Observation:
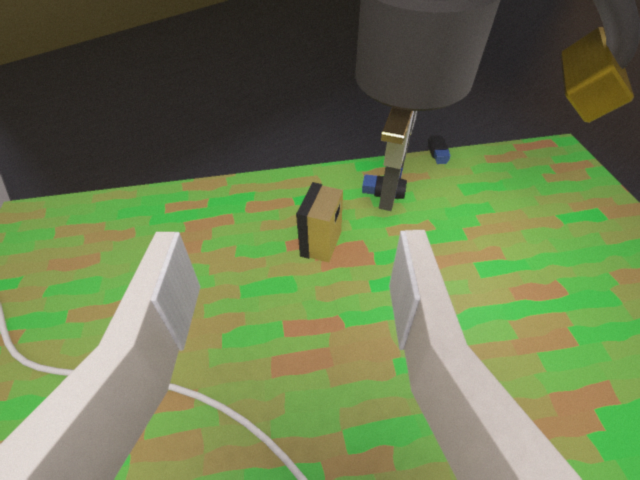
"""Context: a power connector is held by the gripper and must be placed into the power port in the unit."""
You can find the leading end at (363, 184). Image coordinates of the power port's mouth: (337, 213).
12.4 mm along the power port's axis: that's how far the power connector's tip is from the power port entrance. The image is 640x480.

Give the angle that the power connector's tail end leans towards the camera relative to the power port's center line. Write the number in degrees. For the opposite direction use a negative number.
-4

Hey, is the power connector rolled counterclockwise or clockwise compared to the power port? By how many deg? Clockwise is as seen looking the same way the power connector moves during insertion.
Can't tell exactly from this view: probably between 7 deg clockwise and 21 deg counterclockwise. I'd look again from closer, or from another side.

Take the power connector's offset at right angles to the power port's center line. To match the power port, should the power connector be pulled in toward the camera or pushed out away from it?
Pulled in

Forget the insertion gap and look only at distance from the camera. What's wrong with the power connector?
Too far from the camera.

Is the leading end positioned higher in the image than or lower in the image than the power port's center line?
Higher

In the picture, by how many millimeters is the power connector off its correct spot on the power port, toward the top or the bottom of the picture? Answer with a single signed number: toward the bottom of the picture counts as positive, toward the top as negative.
-29 mm

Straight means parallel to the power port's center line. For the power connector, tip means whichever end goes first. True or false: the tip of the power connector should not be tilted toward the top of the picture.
False

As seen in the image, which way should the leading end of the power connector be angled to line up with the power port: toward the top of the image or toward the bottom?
top
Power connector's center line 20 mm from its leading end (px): (385, 187)
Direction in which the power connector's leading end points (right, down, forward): [-0.97, -0.14, 0.17]
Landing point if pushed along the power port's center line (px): (349, 181)
